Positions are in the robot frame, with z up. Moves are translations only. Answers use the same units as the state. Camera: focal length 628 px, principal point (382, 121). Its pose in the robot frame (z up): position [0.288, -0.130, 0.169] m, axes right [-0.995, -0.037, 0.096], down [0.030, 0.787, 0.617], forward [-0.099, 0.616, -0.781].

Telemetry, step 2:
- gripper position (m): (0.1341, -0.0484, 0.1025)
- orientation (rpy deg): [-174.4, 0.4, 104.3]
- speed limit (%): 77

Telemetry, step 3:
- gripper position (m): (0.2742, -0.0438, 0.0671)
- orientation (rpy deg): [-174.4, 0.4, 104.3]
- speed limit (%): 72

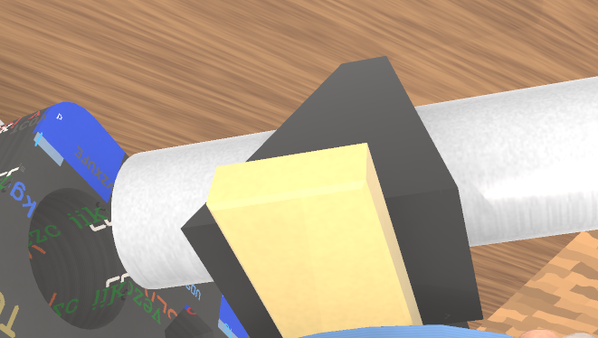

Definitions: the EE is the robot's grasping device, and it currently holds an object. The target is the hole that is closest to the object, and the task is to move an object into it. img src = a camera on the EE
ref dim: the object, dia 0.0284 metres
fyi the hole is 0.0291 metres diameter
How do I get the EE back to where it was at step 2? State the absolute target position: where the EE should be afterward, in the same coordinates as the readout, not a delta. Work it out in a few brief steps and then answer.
Now at (0.2742, -0.0438, 0.0671)
Move by (-0.1401, -0.0046, 0.0354)
x: 0.2742 - 0.1401 = 0.1341
y: -0.0438 - 0.0046 = -0.0484
z: 0.0671 + 0.0354 = 0.1025
So: (0.1341, -0.0484, 0.1025)

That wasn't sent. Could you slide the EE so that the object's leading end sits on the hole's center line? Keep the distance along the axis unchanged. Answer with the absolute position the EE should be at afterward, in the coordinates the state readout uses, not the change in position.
(0.2750, -0.0456, 0.0735)
